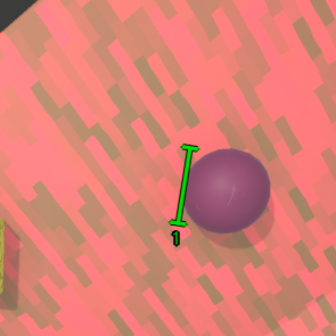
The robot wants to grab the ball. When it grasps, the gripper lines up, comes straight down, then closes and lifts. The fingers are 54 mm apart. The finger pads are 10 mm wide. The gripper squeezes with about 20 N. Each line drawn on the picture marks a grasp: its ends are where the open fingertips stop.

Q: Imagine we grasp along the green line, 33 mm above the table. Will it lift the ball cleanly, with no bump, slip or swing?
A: No.
